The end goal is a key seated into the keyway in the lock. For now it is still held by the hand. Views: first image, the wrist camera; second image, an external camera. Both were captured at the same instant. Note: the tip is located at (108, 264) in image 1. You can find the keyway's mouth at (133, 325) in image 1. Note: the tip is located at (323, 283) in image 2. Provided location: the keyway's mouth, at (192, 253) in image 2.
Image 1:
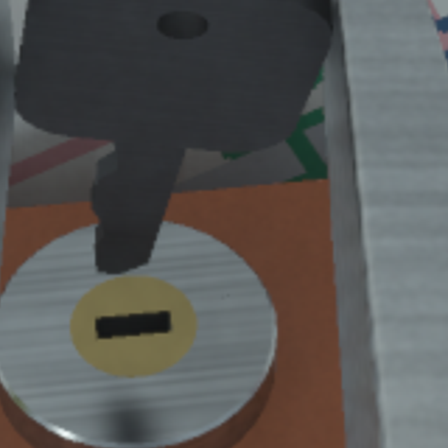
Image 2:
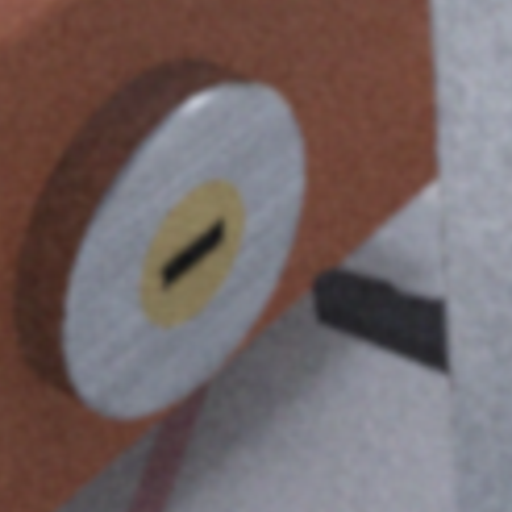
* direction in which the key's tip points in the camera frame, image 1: [-0.17, 0.54, 0.83]
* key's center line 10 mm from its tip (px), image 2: (408, 316)
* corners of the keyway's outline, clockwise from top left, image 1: (94, 318), (169, 310), (172, 332), (96, 339)
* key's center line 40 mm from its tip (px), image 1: (171, 48)
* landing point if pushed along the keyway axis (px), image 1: (112, 337)
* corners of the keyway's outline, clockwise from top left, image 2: (160, 266), (223, 215), (224, 241), (162, 292)
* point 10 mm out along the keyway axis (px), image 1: (131, 262)
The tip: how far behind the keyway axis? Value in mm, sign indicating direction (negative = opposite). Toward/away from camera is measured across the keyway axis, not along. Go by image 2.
0.5
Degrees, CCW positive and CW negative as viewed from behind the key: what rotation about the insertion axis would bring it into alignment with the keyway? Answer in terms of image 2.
7°
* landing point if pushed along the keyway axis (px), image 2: (210, 226)
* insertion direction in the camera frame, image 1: [0.00, 0.73, 0.68]
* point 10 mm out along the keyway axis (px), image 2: (289, 303)
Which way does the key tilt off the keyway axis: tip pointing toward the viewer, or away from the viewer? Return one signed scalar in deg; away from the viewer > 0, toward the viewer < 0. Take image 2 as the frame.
17
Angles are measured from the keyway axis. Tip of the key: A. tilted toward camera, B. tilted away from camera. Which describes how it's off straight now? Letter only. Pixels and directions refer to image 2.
B
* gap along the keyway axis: 11.7 mm
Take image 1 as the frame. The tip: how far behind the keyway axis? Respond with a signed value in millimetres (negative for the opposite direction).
-1.5
